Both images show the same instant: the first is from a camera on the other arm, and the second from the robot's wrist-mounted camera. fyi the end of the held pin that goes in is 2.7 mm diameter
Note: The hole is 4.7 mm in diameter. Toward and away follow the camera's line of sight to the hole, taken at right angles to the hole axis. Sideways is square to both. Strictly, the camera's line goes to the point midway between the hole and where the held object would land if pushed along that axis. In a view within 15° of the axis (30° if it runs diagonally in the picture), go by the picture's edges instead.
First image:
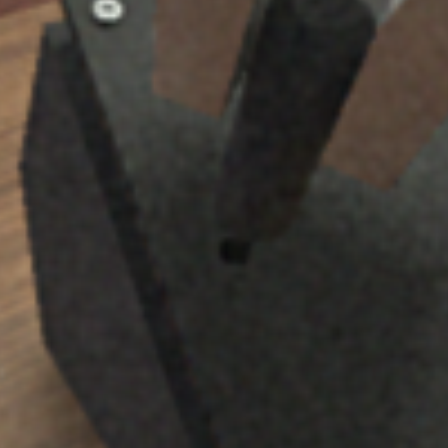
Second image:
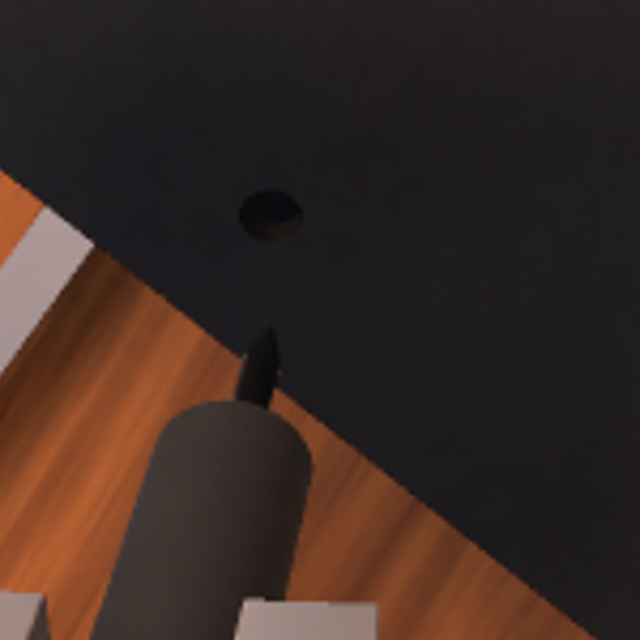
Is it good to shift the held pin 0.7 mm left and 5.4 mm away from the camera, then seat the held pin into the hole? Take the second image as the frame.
No. That move goes the wrong way. Tilt the held pin's rear end 6° right, pivoting on its tip. Shift the held pin 0.7 mm left and 5.4 mm toward the camera. Then slide it straight in.
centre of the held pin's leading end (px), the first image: [232, 265]
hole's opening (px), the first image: [235, 251]
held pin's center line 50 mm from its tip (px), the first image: [321, 20]
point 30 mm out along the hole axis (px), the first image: [300, 147]
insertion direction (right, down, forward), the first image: [-0.28, 0.21, 0.94]
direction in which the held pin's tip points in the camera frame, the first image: [-0.19, 0.28, 0.94]
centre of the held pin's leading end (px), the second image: [270, 328]
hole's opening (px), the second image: [271, 216]
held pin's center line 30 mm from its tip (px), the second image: [191, 615]
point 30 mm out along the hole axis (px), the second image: [247, 486]
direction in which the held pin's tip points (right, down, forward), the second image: [0.00, -0.47, 0.88]
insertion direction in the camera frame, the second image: [-0.11, -0.50, 0.86]
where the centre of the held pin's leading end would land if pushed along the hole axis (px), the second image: [275, 276]
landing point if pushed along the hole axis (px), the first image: [220, 283]

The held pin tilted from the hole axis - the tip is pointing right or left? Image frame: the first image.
right

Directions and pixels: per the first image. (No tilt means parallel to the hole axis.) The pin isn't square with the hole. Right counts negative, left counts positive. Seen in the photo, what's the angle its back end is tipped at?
6°
